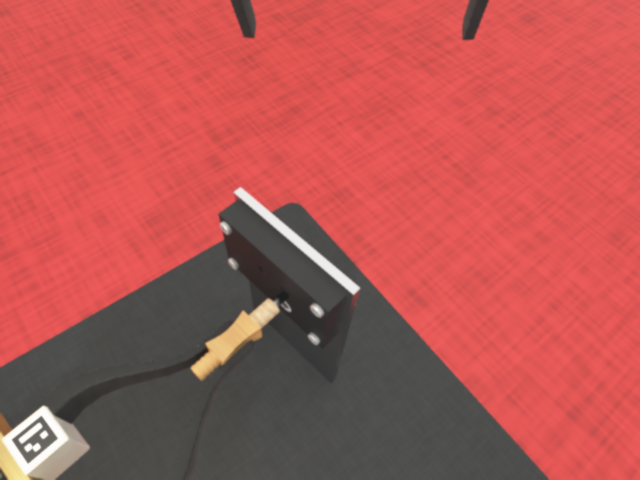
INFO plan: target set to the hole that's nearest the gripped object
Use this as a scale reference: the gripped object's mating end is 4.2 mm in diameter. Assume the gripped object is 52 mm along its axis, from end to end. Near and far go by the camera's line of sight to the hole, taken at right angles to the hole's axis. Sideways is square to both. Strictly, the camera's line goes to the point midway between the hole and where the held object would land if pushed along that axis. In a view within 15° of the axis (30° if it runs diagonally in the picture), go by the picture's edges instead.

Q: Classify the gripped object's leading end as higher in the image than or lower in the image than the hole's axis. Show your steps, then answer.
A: Tip at (286, 294), hole at (284, 290)
Gap along the axis ≈ 1.4 mm
Pushed straight in, it lands at (288, 292)
Its miss has a component of 3.8 px down in the image
Scale that way ≈ 2.14 px/mm
Offset = 3.8 / 2.14 = 1.8 mm
=> Lower
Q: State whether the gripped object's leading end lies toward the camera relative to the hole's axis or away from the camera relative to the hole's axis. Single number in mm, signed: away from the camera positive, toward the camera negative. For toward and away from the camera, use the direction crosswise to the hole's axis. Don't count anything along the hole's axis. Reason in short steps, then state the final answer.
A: Tip at (286, 294), hole at (284, 290)
Gap along the axis ≈ 1.4 mm
Pushed straight in, it lands at (288, 292)
Its miss has a component of 2.0 px toward the camera
Scale that way ≈ 0.64 px/mm
Offset = 2.0 / 0.64 = 3.1 mm
=> -3.1
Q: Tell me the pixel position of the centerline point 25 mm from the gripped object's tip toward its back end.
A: (245, 330)
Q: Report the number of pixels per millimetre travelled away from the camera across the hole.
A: 0.6
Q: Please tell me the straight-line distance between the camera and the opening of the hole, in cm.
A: 22.3 cm
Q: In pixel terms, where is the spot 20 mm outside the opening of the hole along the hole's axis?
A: (252, 318)
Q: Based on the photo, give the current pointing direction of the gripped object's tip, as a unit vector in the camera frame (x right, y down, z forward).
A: [0.69, -0.59, 0.42]
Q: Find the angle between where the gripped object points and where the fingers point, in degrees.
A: 0
